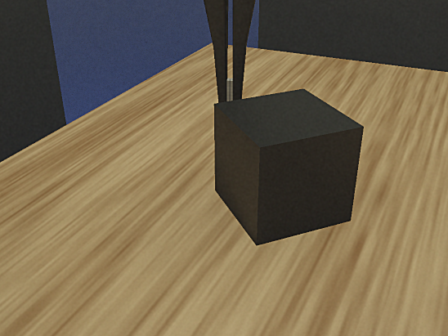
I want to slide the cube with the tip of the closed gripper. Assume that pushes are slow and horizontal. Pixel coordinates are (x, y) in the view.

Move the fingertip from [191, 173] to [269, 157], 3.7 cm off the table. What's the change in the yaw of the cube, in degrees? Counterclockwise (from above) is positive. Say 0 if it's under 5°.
0
